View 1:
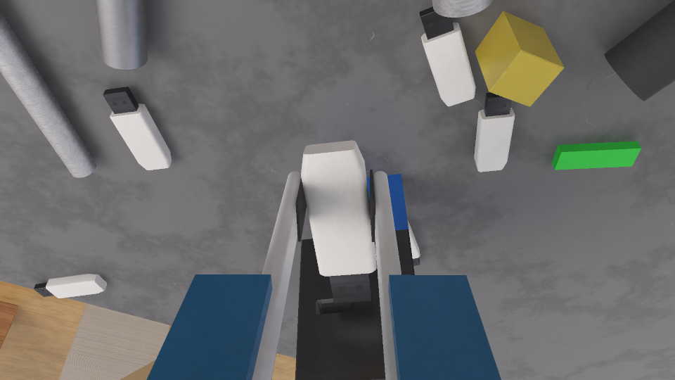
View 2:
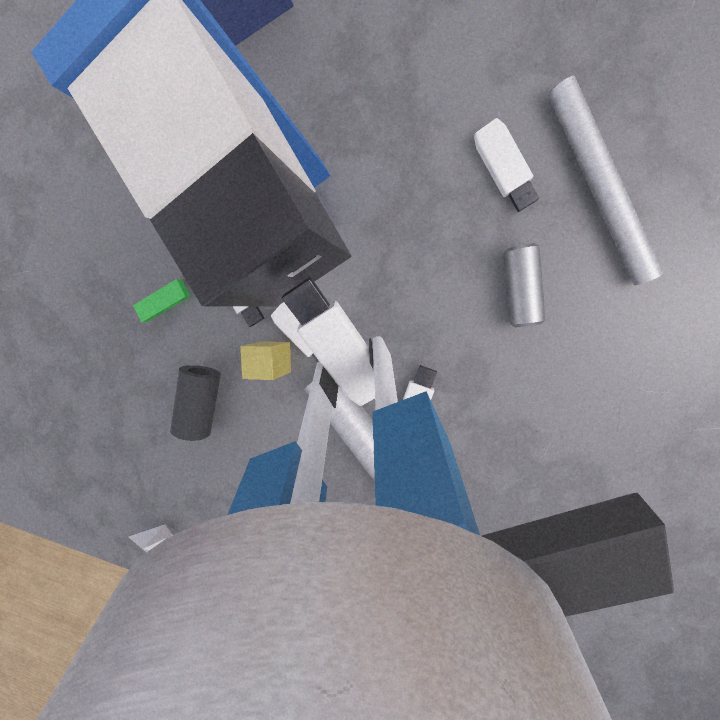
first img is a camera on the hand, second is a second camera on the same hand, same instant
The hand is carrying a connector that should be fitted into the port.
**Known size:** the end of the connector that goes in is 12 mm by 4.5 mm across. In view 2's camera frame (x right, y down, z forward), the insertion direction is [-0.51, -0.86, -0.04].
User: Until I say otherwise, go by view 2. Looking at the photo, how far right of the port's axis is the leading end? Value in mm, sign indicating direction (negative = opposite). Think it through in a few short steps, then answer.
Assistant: Leading end at (295, 287), port at (304, 266)
Gap along the axis ≈ 4.2 mm
Pushed straight in, it lands at (289, 276)
Its miss has a component of 18.1 px left
Scale that way ≈ 2.94 px/mm
Offset = 18.1 / 2.94 = 6.2 mm
Final answer: -6.2
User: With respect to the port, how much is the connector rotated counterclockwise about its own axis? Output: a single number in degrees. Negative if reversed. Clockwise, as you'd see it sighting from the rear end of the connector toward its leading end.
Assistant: -2
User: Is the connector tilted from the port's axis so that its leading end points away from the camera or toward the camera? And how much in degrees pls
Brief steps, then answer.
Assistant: If it were straight, the connector would be seen about 77° from end-on
It's seen about 97° from end-on
Its rear end leans 97 - 77 = 20° away from the camera, so its leading end points toward the camera
Final answer: toward, 20 degrees
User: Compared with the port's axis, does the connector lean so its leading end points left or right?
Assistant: left
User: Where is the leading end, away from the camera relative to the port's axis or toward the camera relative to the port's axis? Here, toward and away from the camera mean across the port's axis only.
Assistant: away
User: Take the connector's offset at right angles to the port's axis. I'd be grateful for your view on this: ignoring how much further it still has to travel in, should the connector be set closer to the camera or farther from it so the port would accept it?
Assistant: closer
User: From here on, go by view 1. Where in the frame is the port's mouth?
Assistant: (335, 305)
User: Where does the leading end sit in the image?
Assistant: (353, 298)
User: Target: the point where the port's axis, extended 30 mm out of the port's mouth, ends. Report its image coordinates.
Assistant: (319, 251)
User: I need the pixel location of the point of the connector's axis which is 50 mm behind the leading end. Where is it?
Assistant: (330, 150)
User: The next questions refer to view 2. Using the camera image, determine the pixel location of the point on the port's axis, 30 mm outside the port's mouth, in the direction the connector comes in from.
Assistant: (349, 342)
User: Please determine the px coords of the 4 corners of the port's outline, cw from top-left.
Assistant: (286, 275), (317, 254), (322, 256), (292, 277)
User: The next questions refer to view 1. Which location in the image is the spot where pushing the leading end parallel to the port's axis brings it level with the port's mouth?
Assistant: (354, 304)
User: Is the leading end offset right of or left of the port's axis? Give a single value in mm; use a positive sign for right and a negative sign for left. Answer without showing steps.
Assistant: 6.1
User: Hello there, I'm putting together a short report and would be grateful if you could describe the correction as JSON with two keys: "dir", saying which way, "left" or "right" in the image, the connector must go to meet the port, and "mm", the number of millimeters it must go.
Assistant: {"dir": "left", "mm": 6.1}
